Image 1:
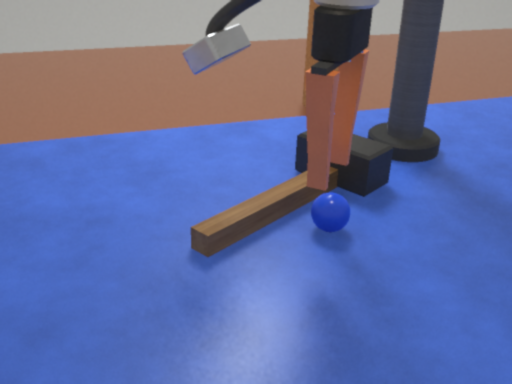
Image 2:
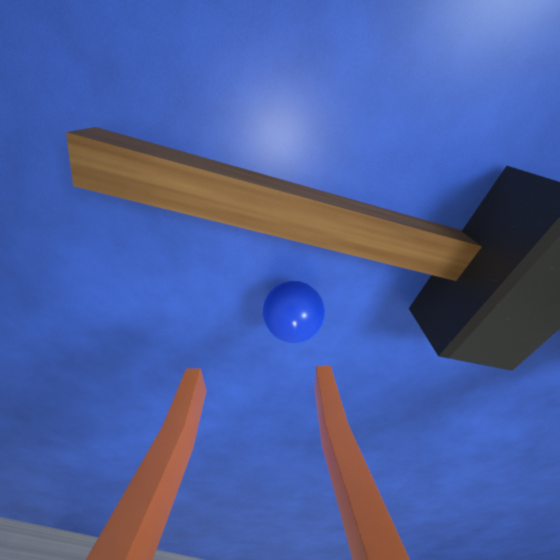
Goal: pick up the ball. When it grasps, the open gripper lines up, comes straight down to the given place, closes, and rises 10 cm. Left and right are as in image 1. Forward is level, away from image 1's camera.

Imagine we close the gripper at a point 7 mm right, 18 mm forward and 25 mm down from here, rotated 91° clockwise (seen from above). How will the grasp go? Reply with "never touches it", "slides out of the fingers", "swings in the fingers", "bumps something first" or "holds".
never touches it
